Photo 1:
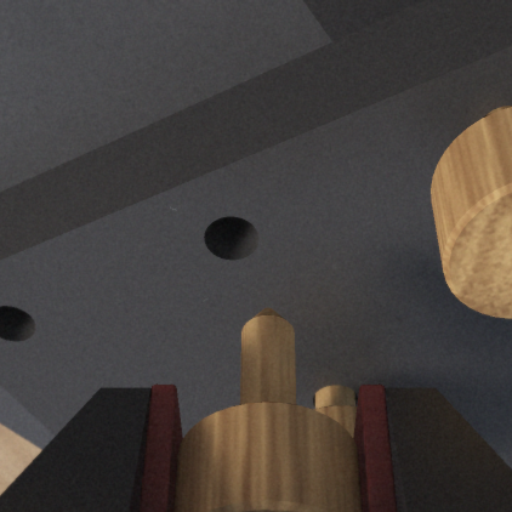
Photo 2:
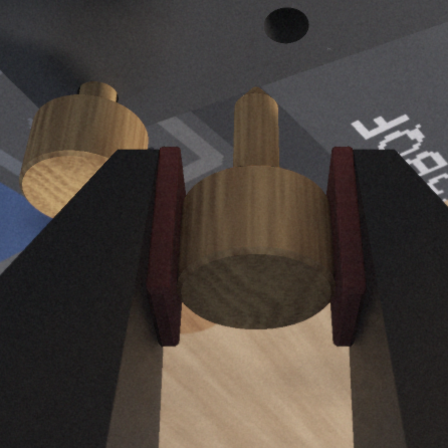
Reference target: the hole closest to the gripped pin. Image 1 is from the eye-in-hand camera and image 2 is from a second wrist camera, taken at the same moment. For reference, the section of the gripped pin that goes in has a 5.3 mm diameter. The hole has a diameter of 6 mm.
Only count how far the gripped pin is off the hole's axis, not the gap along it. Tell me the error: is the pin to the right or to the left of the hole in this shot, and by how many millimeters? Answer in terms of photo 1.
To the right, 4.0 millimeters
